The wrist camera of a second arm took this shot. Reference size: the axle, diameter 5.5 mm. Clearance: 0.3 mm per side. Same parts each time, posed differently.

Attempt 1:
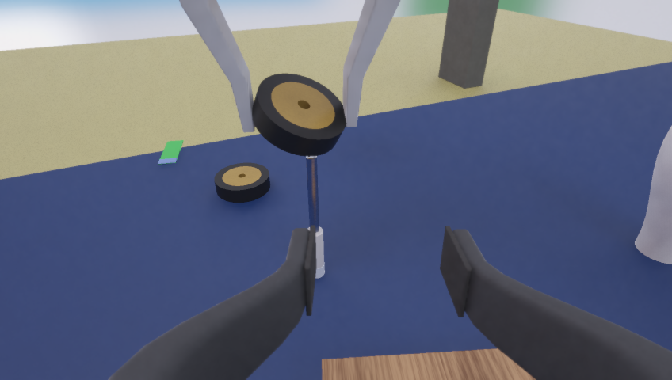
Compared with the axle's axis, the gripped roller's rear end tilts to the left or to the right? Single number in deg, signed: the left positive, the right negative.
-21

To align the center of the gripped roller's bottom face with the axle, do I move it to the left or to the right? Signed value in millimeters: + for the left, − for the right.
-7

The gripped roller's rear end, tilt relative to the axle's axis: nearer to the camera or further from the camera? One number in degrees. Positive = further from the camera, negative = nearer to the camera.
-20

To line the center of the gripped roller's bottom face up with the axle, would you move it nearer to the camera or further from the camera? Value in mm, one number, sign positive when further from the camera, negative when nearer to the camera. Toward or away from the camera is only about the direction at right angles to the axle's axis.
-4
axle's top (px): (311, 155)
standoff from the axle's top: 16 mm

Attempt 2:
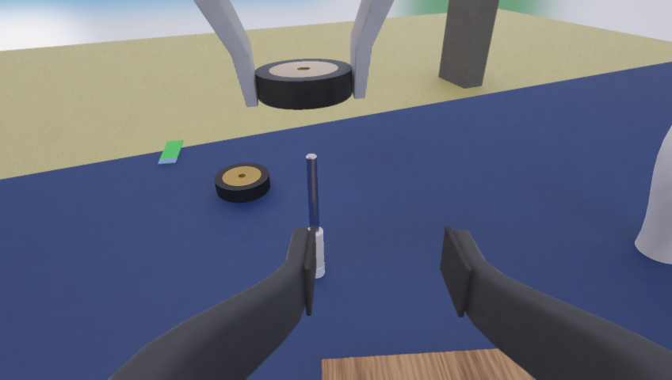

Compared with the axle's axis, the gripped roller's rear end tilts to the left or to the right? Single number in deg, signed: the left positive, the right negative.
1

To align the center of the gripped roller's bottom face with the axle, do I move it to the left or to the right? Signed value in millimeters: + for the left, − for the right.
-1

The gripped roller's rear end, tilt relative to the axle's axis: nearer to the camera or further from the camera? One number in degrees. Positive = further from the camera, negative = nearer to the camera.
3

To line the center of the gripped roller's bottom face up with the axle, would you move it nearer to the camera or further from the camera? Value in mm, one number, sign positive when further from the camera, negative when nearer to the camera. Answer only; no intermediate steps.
-3
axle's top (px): (311, 155)
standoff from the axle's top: 30 mm

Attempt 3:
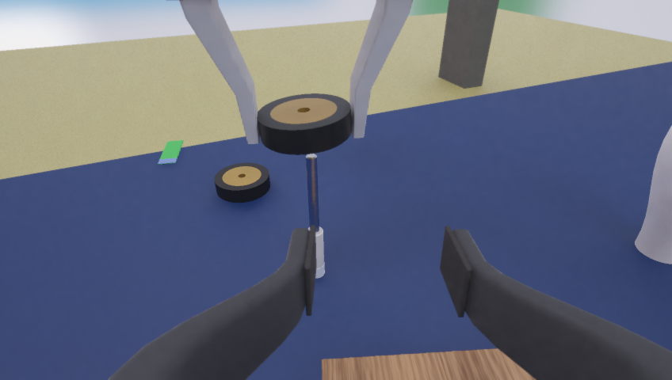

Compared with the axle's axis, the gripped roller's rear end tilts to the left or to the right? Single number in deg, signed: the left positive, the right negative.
4

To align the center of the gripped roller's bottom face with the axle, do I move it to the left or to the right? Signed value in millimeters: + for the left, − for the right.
-2

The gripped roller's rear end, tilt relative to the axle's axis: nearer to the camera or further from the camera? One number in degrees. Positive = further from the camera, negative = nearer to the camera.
0

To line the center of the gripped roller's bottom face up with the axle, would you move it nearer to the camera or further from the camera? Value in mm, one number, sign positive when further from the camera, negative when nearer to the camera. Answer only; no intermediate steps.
2
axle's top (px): (311, 155)
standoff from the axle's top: 13 mm

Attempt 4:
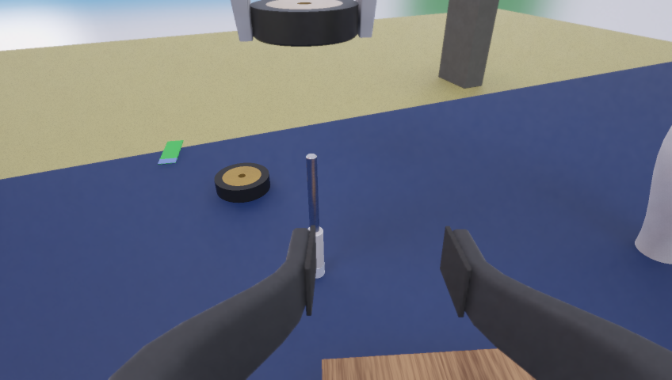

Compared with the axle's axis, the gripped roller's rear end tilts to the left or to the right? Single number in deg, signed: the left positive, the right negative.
0

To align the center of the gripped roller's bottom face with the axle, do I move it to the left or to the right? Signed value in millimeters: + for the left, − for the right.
0

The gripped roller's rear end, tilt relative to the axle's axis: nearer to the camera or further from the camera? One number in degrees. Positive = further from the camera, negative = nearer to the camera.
0

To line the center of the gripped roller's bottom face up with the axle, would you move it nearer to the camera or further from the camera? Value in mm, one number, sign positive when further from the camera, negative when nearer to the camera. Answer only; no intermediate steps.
0
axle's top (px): (311, 155)
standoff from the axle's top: 57 mm

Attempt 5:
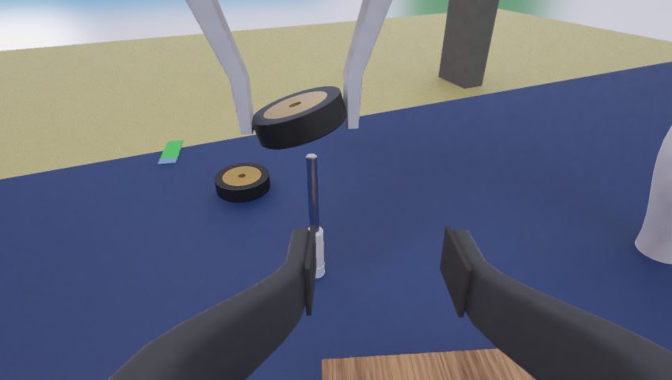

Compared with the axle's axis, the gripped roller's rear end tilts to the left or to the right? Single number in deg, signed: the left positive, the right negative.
16

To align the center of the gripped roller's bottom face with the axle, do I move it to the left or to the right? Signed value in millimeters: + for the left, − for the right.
-3

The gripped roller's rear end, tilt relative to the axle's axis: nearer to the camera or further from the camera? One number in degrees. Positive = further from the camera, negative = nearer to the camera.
5

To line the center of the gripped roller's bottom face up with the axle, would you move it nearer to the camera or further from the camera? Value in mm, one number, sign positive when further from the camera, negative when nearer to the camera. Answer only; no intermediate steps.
2
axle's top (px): (311, 155)
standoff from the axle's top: 16 mm

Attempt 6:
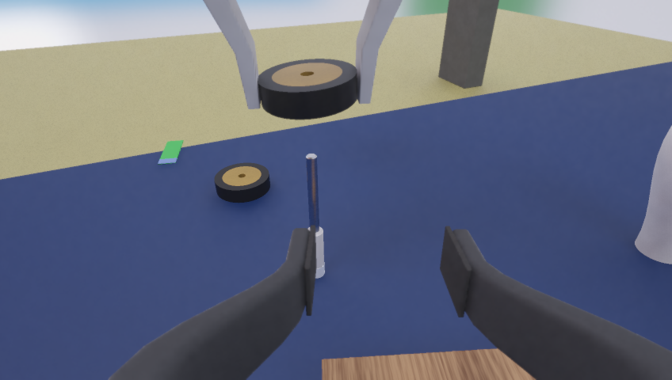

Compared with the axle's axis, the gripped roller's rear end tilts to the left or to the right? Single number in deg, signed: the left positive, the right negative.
4

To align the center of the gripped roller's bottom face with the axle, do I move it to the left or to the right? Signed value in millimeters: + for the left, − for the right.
1

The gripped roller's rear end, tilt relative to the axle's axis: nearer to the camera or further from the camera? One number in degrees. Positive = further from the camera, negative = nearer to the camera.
-2

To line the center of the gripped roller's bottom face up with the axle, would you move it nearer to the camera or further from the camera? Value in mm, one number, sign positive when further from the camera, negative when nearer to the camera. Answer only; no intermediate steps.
2
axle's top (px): (311, 155)
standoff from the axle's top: 30 mm

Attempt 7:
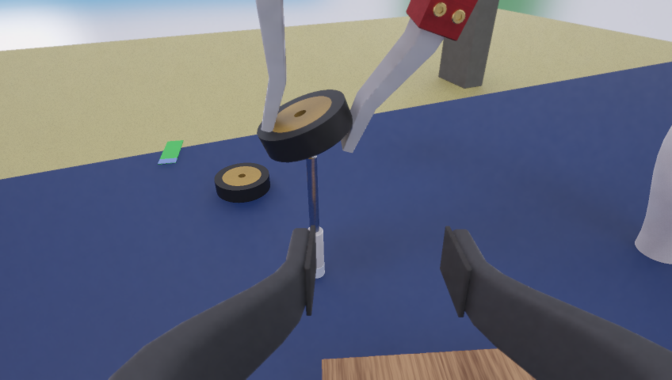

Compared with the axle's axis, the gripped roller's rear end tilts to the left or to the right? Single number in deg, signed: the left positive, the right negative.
20

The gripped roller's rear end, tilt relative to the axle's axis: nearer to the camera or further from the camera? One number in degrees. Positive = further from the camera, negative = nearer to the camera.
-1

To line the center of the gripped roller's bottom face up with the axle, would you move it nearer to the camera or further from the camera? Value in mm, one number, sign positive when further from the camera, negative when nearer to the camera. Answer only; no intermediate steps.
4
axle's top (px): (311, 155)
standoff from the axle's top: 13 mm

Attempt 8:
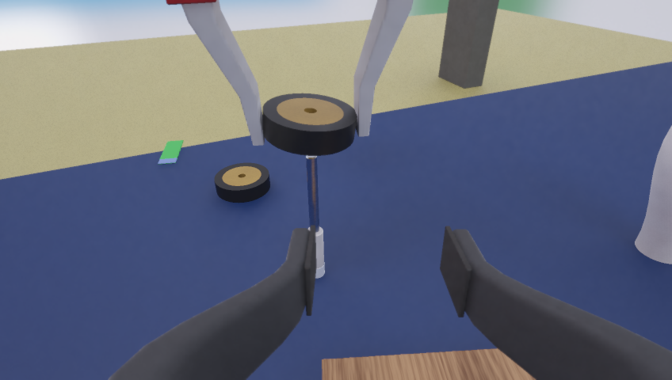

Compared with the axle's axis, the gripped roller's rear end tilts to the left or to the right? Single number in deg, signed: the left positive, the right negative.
-6

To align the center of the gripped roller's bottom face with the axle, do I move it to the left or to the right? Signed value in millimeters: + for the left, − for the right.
-1

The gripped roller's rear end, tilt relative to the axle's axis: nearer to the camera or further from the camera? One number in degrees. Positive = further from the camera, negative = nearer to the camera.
-2

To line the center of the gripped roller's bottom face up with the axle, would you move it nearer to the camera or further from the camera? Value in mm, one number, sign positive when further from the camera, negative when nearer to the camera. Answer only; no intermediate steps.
2
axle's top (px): (311, 155)
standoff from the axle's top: 13 mm
